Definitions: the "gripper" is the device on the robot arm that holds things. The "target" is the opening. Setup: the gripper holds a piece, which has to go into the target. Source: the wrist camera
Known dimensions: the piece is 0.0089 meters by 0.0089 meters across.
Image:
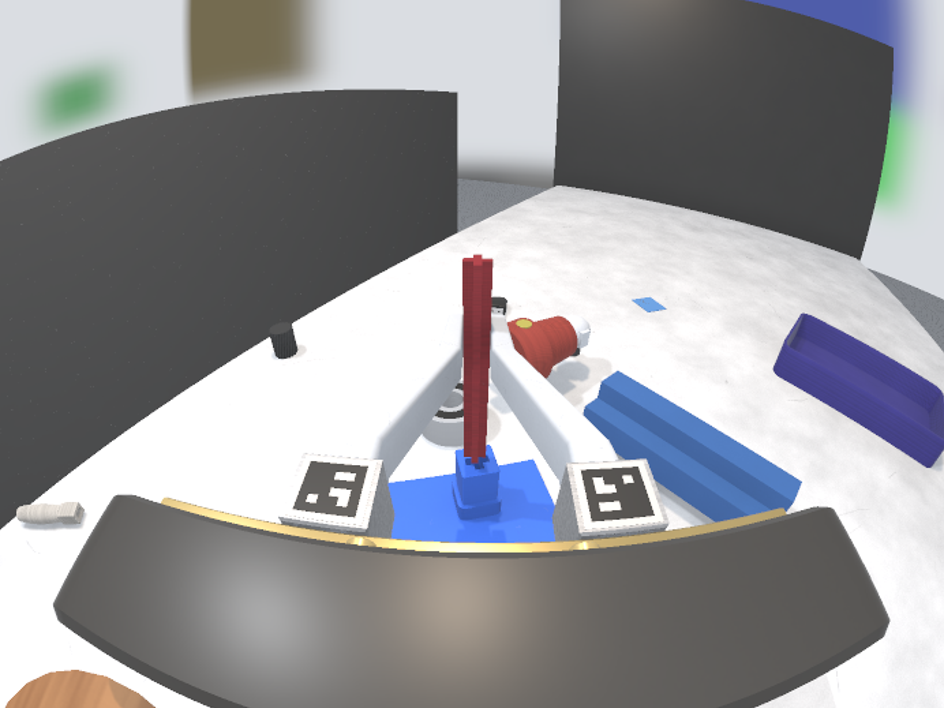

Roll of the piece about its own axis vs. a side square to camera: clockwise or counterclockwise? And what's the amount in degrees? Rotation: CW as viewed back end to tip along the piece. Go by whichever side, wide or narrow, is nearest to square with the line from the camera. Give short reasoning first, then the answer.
Across its tip, its midline runs from x=464, y=454 to x=485, y=455
Square to the camera, that would run from x=464, y=454 to x=485, y=455
So it's rolled about 0°
Final answer: 0 degrees

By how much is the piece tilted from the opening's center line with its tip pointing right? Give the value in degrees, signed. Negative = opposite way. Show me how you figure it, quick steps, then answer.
Tip at x=474, y=454
50 mm back along its center line: x=476, y=353
If it were straight, that would be at x=476, y=353
The difference has a component of 0.2 px left
At about 3.0 px/mm, that's 0.2 / 3.0 = 0.1 mm
Its back end leans asin(0.1 / 50) = 0° that way
Final answer: 0

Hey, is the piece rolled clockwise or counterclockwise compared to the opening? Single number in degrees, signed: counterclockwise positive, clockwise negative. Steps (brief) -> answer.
Across its tip, its midline runs from x=464, y=454 to x=485, y=455
Matched to the opening, that would run from x=464, y=456 to x=485, y=453
So it's rolled about 14° clockwise
Final answer: -14

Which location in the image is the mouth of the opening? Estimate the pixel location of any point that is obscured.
x=477, y=460

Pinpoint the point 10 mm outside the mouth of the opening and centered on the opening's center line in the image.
x=477, y=444

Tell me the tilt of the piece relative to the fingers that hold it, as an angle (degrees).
90 degrees

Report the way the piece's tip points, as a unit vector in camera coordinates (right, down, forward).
[-0.01, 0.86, 0.51]

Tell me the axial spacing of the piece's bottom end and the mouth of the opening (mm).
5.1 mm

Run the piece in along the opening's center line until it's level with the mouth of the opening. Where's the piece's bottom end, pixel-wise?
x=474, y=462
